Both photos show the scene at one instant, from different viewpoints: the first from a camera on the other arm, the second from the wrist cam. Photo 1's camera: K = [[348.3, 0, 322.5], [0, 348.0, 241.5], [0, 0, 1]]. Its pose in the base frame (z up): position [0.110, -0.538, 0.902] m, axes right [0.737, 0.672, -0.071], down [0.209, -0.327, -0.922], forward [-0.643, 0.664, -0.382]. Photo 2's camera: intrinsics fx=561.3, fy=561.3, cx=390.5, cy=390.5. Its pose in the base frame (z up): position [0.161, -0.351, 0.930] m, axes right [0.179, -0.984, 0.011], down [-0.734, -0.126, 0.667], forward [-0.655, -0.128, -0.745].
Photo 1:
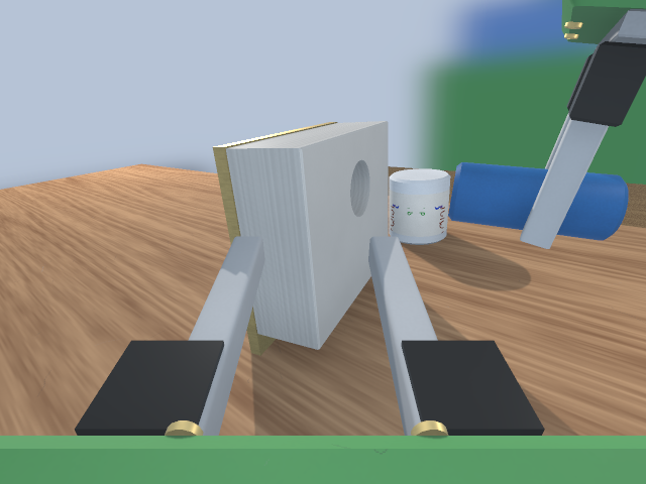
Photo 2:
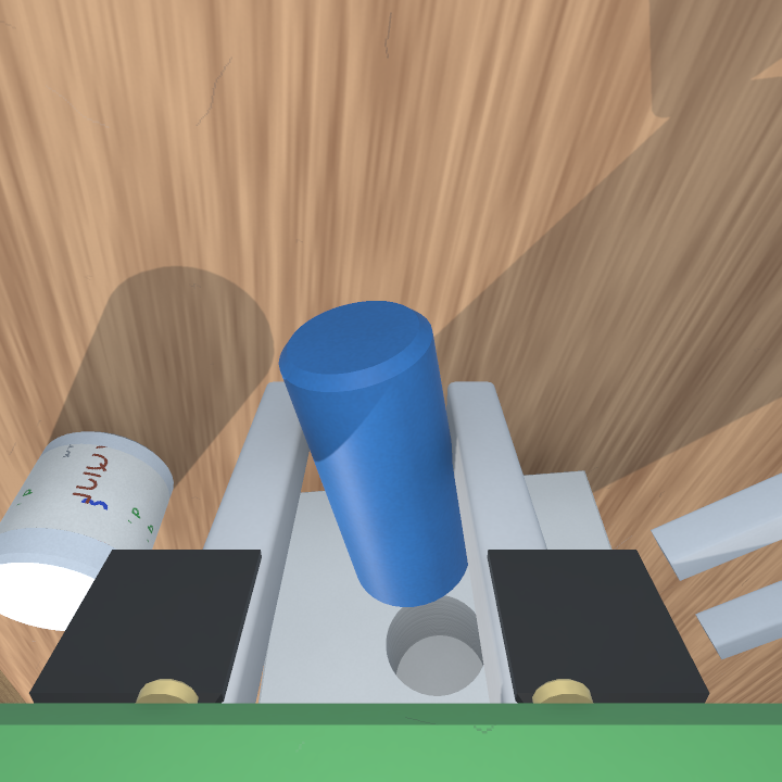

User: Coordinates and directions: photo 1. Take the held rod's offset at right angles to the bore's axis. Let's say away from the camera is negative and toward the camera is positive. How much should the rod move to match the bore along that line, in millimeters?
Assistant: +3 mm
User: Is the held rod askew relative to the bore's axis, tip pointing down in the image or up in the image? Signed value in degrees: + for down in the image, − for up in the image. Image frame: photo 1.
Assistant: -4
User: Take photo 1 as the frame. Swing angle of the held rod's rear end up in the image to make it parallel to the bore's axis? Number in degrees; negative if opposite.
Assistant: 4
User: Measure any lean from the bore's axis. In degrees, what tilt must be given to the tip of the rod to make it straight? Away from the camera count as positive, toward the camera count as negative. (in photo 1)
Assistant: +6°
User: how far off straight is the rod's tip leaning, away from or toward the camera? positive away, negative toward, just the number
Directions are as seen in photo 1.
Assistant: -6°
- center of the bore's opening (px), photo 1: [360, 188]
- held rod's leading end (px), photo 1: [452, 191]
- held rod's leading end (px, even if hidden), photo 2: [413, 559]
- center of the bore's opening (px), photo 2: [436, 642]
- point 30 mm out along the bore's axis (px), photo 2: [429, 590]
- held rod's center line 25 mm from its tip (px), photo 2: [393, 487]
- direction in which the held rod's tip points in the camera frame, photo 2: [0.19, 0.79, 0.58]
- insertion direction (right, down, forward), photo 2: [0.11, 0.74, 0.66]
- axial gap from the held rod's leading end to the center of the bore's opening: 45 mm
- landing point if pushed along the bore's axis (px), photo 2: [425, 642]
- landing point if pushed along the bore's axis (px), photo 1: [362, 187]
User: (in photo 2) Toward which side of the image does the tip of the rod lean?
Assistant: Right
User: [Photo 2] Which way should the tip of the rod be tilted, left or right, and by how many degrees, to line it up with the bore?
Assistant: Left, 4 degrees
